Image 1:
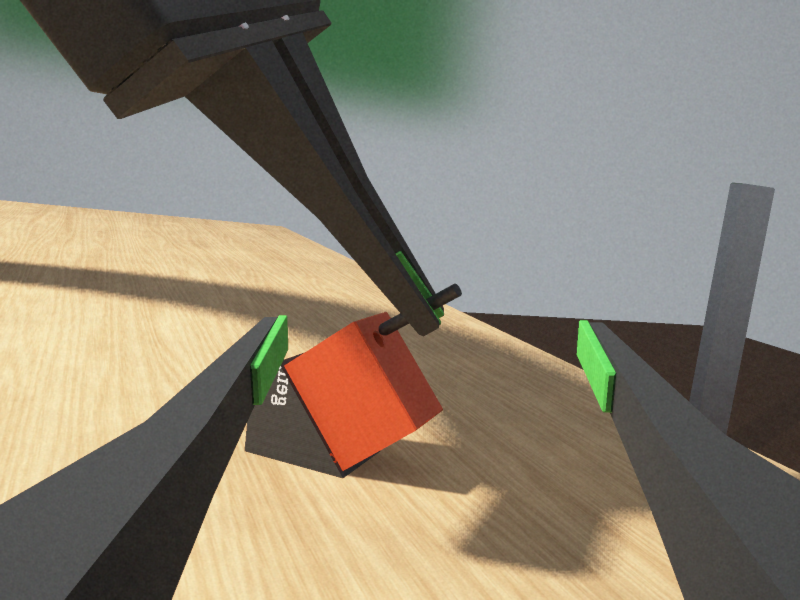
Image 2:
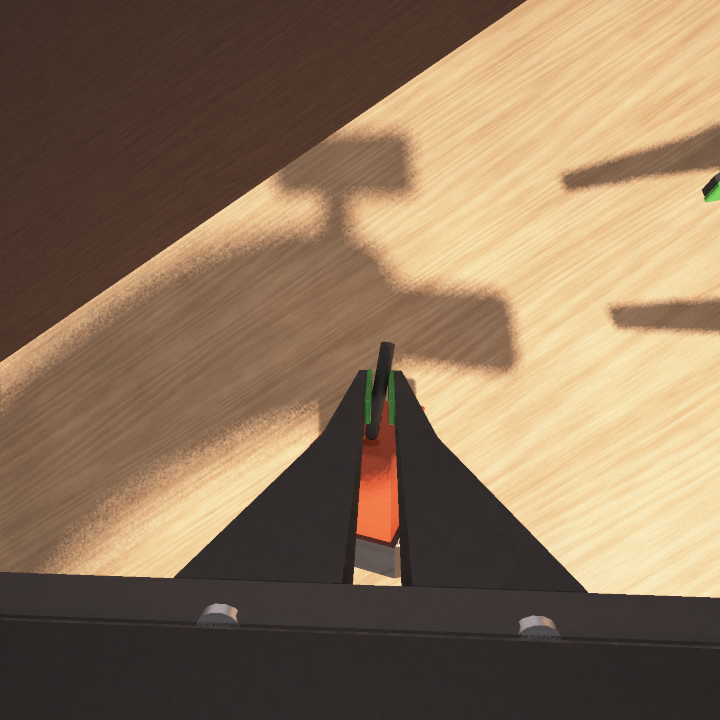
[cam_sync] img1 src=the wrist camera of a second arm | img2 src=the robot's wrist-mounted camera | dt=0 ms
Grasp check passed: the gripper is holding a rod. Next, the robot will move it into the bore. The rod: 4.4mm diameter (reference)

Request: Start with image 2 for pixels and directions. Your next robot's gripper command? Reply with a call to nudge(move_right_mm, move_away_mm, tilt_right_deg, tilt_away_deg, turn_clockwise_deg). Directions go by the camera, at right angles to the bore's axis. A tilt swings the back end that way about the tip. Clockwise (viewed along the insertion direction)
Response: nudge(0.0, 2.0, -10, 0, 0)
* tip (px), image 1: [380, 331]
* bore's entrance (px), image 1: [379, 339]
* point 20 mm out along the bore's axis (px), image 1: [427, 309]
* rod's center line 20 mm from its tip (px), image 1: [426, 306]
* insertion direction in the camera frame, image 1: [-0.79, 0.50, 0.36]
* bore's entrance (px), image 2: [370, 441]
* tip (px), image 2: [370, 439]
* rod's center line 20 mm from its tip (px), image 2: [381, 382]
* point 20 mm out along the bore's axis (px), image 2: [370, 384]
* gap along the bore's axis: 0.19 cm
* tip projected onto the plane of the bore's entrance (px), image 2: [370, 444]
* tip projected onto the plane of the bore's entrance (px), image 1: [375, 334]
